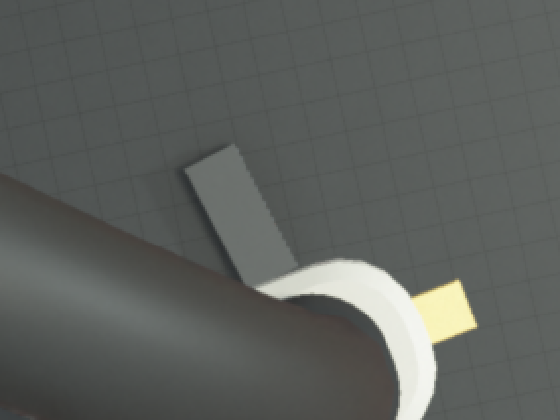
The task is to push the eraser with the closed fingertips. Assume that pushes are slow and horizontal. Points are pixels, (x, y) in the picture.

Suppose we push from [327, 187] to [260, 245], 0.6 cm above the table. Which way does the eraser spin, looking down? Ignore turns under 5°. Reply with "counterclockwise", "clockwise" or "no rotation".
clockwise
